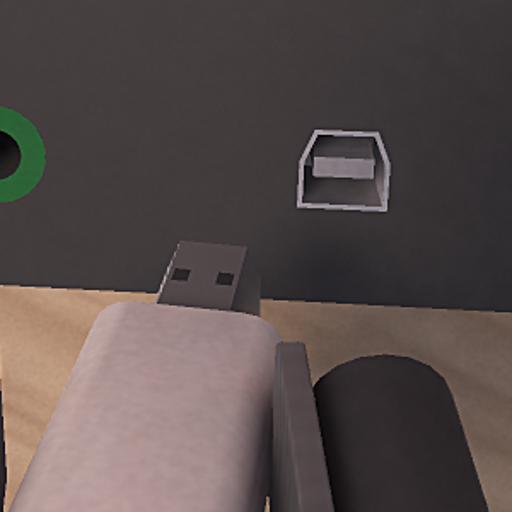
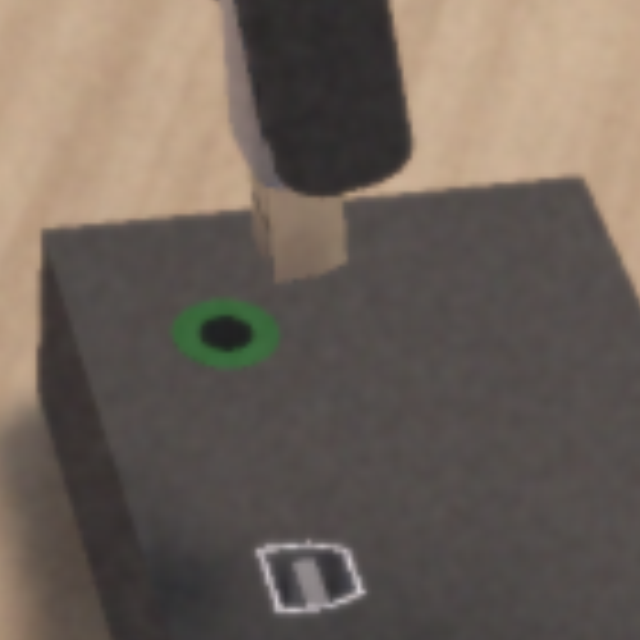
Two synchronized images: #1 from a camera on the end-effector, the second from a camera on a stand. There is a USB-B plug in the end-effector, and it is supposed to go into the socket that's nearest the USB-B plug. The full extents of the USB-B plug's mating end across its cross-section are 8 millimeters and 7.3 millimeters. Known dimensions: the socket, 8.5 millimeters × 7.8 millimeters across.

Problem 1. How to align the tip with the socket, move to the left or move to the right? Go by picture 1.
right

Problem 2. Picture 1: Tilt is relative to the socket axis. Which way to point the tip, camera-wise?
Away from the camera.

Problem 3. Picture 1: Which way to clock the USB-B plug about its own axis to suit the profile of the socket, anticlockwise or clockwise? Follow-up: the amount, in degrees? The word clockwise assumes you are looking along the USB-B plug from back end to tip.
1° clockwise

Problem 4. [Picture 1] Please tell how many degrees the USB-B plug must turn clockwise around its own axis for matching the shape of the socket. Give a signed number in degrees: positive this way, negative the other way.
1

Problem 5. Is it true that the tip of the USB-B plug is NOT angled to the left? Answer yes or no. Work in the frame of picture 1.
yes

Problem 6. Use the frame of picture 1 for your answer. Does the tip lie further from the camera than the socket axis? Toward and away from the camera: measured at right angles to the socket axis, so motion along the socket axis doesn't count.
no

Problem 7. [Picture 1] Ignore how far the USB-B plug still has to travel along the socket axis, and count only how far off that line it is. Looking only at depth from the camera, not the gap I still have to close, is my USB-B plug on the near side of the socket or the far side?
It's on the near side.

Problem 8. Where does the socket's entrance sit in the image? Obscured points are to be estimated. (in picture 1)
(344, 170)

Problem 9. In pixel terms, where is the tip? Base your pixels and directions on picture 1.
(213, 280)

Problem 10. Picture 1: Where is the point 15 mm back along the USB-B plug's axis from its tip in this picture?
(181, 384)

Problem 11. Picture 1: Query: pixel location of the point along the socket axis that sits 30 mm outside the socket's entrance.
(371, 295)

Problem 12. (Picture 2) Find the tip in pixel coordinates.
(302, 257)

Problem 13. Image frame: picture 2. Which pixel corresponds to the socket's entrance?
(311, 576)

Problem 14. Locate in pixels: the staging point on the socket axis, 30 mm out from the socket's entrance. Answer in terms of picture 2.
(332, 337)

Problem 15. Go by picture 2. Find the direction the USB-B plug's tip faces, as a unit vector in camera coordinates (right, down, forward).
[0.09, 0.79, 0.60]

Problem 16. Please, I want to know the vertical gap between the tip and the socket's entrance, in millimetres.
29

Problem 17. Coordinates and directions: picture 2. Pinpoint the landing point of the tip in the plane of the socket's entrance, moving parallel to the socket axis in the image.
(283, 488)

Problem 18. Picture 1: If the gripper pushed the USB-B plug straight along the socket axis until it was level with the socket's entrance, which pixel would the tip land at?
(221, 162)

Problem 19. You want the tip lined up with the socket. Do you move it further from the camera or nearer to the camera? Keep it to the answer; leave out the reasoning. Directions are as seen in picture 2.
nearer

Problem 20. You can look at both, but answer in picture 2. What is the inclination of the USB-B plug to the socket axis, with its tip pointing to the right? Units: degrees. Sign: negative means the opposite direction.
7

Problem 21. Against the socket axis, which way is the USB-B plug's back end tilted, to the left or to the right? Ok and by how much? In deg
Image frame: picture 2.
7° left
